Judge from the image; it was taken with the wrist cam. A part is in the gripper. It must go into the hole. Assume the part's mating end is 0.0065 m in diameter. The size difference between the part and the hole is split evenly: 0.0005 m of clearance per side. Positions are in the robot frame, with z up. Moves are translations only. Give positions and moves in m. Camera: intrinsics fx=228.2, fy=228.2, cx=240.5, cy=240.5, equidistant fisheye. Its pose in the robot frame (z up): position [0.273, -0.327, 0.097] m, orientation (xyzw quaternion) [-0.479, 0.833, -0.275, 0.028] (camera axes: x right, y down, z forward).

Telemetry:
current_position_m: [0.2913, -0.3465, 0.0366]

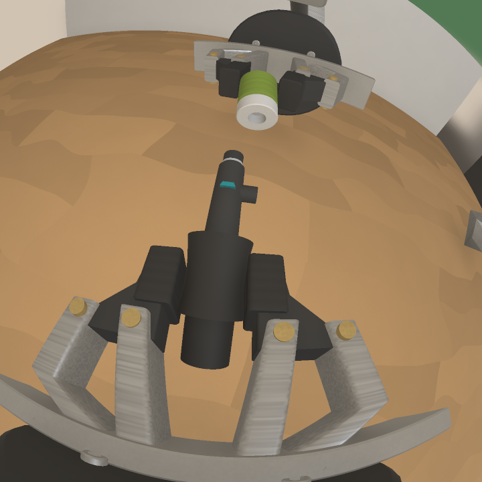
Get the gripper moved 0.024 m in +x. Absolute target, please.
[0.3153, -0.3465, 0.0366]
